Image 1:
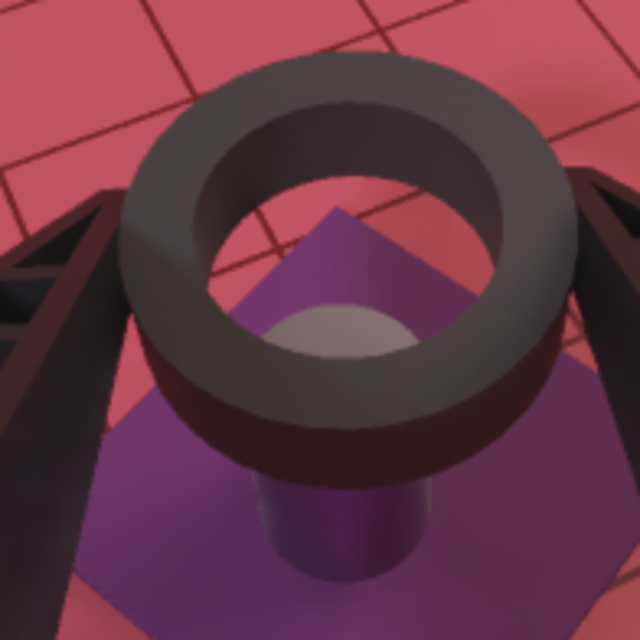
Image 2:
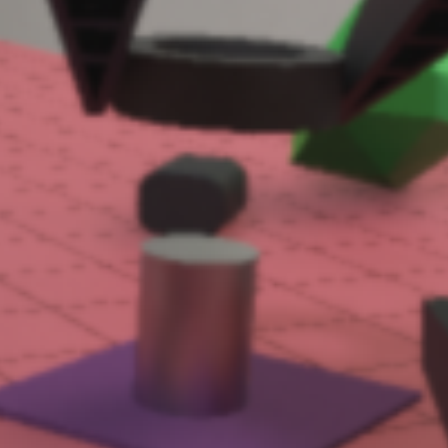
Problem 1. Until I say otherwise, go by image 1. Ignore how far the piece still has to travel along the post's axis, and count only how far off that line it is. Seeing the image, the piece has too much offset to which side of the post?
The right

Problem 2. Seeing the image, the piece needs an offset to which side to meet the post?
The left

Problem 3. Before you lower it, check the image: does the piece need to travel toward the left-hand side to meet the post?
Yes

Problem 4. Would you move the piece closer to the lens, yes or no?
No
